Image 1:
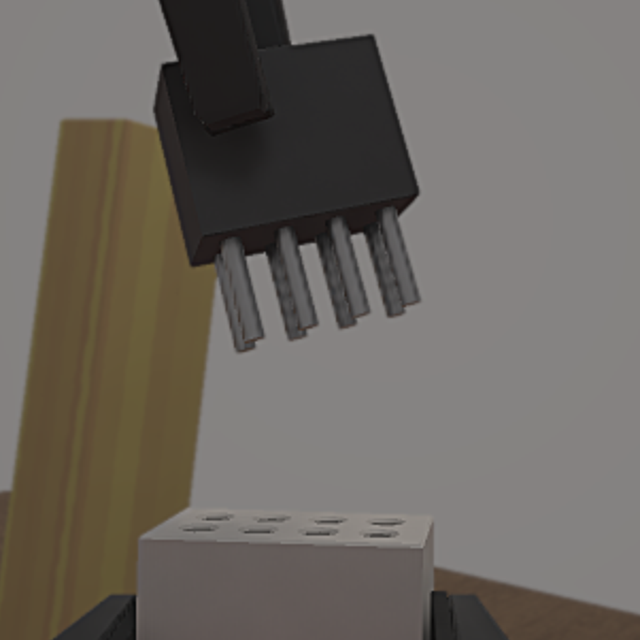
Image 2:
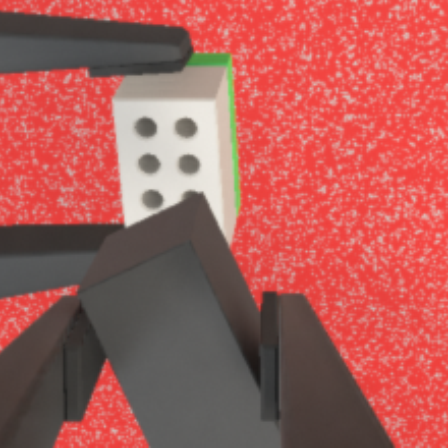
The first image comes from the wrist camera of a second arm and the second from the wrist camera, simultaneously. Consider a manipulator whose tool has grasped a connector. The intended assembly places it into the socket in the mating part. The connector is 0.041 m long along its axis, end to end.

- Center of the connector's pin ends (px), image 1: (329, 327)
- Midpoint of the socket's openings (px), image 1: (294, 524)
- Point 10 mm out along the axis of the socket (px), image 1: (295, 449)
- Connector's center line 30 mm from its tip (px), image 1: (279, 139)
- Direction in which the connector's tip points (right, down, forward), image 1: [0.27, 0.94, -0.22]
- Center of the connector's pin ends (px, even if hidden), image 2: (205, 275)
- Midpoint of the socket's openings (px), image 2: (170, 183)
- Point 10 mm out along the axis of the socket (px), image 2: (160, 210)
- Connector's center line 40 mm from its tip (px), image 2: (186, 373)
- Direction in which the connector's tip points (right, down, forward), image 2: [0.01, -0.01, 1.00]
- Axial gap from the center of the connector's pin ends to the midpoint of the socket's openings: 26 mm
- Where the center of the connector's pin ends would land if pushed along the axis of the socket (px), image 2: (226, 195)
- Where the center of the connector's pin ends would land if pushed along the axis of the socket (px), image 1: (326, 510)
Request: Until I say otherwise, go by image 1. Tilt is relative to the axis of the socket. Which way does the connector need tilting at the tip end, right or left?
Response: Left
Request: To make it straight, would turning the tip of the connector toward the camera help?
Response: No
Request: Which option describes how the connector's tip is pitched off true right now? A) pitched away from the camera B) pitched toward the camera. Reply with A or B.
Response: B
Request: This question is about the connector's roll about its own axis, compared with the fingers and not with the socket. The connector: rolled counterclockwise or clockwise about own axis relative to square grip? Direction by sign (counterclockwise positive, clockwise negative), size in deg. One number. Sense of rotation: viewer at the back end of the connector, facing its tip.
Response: 24.6
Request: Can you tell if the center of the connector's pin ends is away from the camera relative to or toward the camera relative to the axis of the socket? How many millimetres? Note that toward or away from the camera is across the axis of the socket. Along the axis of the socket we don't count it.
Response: Away, 10 mm
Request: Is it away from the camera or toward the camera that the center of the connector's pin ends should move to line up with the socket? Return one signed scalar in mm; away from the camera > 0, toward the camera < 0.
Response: -10
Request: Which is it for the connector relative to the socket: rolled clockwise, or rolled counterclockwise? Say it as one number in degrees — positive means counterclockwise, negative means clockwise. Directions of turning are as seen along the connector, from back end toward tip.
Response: 23.5
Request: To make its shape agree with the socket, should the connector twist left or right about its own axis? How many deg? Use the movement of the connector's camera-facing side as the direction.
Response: Left, 23.5°
